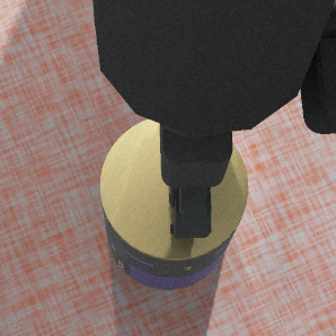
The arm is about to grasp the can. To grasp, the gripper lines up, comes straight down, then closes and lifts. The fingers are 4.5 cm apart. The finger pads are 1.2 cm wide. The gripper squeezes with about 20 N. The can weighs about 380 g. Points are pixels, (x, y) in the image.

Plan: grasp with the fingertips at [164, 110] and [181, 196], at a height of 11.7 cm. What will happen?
The fingers miss it, and close on air.
